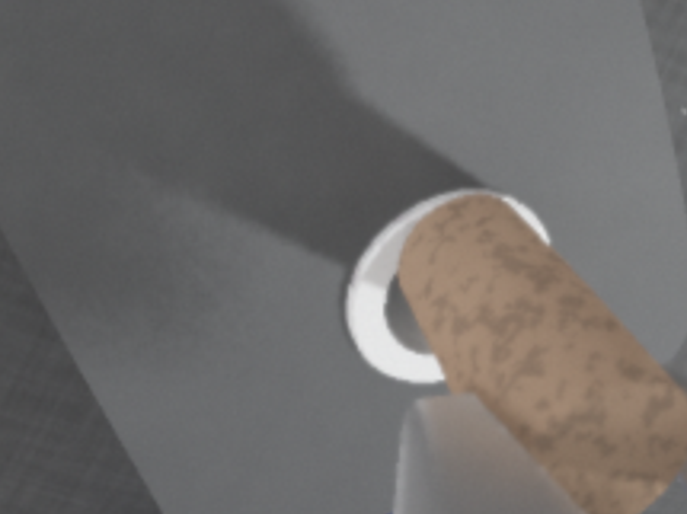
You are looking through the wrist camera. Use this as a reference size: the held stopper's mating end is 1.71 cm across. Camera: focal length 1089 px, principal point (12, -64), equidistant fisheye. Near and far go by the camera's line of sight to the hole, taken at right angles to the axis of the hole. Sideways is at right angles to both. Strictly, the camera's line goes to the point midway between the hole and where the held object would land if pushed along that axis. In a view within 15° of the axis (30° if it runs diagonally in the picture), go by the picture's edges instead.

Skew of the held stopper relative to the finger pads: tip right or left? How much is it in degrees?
1 degree right

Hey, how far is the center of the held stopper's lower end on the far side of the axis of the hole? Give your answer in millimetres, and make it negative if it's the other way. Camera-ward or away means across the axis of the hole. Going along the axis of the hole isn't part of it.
-4.2

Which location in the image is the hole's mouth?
(454, 293)

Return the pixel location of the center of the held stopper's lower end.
(462, 255)

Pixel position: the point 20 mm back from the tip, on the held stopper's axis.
(531, 356)

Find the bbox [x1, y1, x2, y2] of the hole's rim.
[384, 227, 522, 356]

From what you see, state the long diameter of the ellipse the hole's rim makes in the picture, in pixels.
152

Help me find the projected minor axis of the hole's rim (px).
113

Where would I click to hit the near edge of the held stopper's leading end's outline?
(431, 210)

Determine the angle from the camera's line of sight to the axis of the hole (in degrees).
39

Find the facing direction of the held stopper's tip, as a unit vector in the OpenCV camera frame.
[0.01, -0.24, 0.97]

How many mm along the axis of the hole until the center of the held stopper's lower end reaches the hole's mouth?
0.3 mm

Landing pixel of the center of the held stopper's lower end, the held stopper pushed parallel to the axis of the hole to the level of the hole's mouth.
(461, 254)

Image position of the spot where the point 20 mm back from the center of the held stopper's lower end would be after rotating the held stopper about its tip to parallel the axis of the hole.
(534, 352)
